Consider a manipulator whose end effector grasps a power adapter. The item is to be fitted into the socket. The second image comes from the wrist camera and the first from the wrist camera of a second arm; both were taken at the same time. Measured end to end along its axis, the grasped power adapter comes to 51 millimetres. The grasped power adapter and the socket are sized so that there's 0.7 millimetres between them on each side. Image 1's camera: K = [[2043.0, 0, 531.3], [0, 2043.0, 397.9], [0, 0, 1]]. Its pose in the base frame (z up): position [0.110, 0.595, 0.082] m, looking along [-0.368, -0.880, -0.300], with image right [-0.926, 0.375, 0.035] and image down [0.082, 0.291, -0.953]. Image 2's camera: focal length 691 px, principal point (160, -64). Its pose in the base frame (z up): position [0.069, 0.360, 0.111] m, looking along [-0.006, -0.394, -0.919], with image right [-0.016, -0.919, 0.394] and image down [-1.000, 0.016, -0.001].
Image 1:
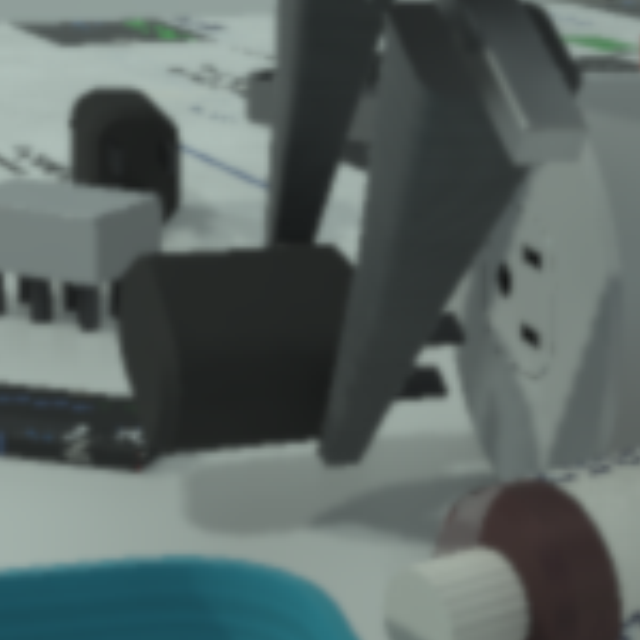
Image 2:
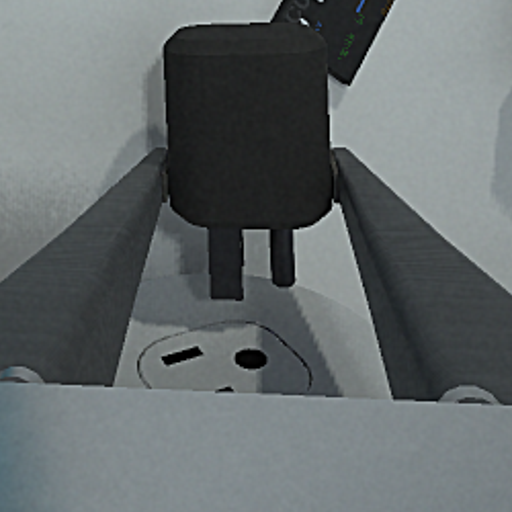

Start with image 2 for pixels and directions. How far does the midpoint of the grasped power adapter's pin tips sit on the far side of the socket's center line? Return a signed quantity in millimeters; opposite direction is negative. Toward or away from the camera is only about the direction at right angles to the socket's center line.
+14.9
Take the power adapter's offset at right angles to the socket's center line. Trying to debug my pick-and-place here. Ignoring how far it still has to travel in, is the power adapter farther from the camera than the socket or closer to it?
Farther
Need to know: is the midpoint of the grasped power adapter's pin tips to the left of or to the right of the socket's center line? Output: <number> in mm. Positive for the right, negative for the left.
+6.4
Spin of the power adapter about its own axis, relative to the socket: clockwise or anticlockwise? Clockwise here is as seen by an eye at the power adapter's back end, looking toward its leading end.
clockwise
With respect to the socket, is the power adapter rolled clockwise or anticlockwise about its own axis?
clockwise
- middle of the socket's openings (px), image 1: (518, 289)
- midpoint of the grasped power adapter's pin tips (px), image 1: (442, 332)
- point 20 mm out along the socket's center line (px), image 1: (400, 297)
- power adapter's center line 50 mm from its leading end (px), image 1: (144, 354)
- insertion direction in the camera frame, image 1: [0.92, -0.09, 0.38]
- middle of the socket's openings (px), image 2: (222, 367)
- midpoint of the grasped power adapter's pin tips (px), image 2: (253, 282)
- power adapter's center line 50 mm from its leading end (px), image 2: (243, 35)
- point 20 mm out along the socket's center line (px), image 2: (219, 257)
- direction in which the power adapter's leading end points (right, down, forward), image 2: [0.05, 1.00, 0.03]
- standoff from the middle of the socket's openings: 8.0 mm
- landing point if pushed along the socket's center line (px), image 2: (255, 321)
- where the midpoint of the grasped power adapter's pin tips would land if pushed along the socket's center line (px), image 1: (487, 328)
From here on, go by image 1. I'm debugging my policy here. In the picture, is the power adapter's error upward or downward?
Downward
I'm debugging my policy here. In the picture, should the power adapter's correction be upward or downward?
Upward
